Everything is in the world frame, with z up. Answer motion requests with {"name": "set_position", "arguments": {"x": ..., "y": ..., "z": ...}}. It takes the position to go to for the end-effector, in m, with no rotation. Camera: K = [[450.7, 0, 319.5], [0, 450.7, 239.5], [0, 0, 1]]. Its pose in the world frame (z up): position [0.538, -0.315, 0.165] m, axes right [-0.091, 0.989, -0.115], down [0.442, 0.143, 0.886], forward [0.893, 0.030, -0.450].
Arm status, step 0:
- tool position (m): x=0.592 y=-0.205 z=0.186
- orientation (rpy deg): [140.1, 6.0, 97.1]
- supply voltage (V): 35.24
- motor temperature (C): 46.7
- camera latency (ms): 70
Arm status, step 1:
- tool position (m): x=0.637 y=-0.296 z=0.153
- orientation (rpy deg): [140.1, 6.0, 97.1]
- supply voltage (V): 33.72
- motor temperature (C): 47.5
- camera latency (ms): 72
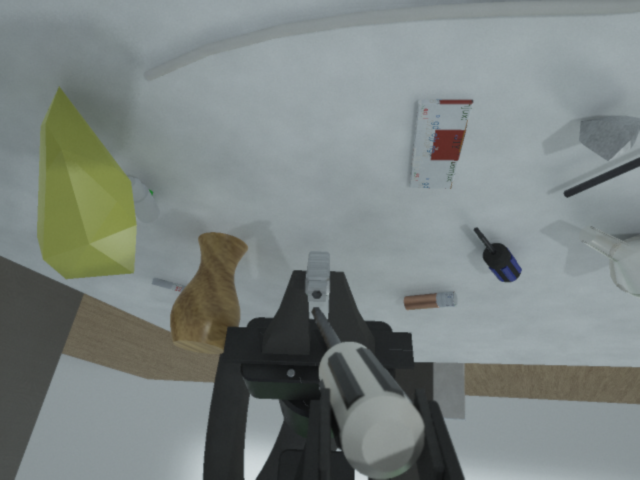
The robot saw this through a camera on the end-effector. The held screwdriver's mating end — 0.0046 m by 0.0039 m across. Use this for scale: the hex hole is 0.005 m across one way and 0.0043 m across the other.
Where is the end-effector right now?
x=0.637 y=-0.296 z=0.153
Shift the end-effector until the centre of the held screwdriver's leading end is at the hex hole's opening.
{"name": "set_position", "arguments": {"x": 0.643, "y": -0.296, "z": 0.143}}
